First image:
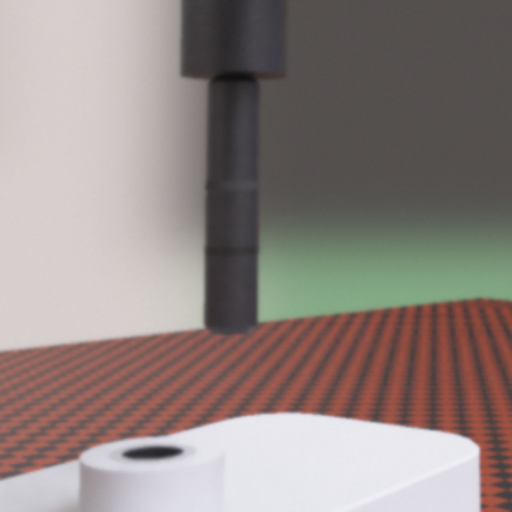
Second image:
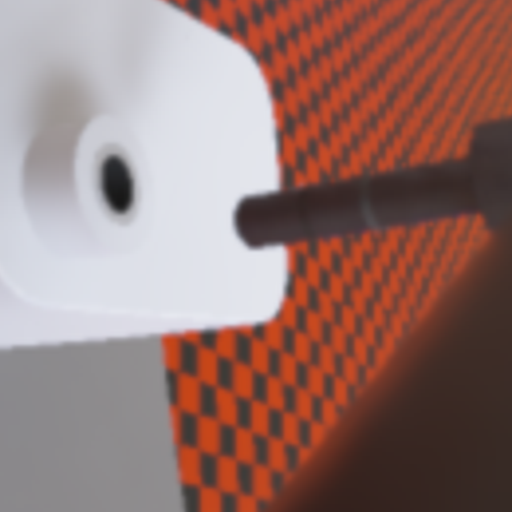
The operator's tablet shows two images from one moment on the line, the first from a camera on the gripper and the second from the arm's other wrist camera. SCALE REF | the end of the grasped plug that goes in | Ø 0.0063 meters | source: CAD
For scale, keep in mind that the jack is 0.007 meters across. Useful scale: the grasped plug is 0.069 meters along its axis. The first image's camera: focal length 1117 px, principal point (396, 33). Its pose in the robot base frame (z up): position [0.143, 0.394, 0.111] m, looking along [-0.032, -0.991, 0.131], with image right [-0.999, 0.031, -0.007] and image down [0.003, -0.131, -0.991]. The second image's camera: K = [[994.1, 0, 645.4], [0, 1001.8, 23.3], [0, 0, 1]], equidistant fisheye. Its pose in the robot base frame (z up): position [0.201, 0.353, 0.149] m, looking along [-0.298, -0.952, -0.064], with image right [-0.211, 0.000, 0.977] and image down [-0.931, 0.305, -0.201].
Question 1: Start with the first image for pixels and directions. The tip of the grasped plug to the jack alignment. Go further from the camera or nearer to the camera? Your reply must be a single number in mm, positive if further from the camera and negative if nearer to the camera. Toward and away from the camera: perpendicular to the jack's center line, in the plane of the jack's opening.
-1.1
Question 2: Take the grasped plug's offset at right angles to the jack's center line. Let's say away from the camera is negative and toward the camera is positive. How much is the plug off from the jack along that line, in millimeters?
-1.1 mm
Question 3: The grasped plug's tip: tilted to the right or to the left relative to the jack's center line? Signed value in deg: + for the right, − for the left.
0
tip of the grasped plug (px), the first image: (230, 332)
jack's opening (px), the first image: (153, 453)
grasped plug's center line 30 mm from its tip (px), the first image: (233, 76)
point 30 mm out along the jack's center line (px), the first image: (158, 184)
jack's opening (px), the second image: (117, 184)
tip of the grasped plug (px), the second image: (242, 224)
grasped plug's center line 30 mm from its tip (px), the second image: (488, 181)
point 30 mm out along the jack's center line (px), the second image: (347, 141)
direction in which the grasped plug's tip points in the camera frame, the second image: [-0.98, 0.20, 0.06]
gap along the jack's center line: 12.9 mm
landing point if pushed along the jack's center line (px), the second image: (152, 238)
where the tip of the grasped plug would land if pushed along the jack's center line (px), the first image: (229, 447)
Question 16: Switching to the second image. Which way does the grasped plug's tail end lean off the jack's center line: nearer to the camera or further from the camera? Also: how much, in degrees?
0°
